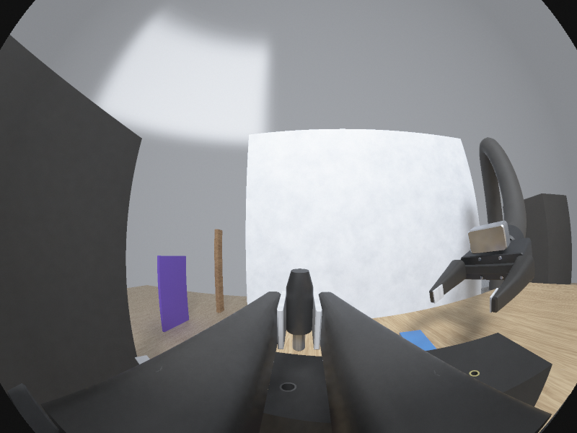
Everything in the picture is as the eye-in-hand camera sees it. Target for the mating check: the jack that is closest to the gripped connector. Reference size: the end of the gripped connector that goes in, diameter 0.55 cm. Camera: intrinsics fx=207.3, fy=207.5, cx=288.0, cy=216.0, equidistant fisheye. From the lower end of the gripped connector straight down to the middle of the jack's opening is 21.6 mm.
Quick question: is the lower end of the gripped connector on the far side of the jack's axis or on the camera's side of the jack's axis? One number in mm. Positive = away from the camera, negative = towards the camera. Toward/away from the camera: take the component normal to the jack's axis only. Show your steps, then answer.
Lower end at [298, 348], jack at [288, 386]
Gap along the axis ≈ 21.6 mm
Pushed straight in, it lands at [299, 385]
Its miss has a component of 1.4 px away from the camera
Scale that way ≈ 1.14 px/mm
Offset = 1.4 / 1.14 = 1.2 mm
=> 1.2
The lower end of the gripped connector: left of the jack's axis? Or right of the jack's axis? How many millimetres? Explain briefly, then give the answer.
Lower end at [298, 348], jack at [288, 386]
Gap along the axis ≈ 21.6 mm
Pushed straight in, it lands at [299, 385]
Its miss has a component of 11.1 px right
Scale that way ≈ 2.11 px/mm
Offset = 11.1 / 2.11 = 5.3 mm
=> 5.3 mm right
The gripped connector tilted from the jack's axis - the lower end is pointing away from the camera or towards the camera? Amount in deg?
9 deg away
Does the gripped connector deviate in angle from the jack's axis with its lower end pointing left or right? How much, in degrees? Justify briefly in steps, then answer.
Lower end at [298, 348]
30 mm back along its center line: [299, 288]
If it were straight, that would be at [297, 285]
The difference has a component of 1.7 px right
At about 2.42 px/mm, that's 1.7 / 2.42 = 0.7 mm
Its upper end leans asin(0.7 / 30) = 1° that way, so its lower end points left
=> 1 deg left
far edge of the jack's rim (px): [288, 383]
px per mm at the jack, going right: 2.1
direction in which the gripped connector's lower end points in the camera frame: [0.00, 1.00, -0.02]
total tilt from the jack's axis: 9 deg
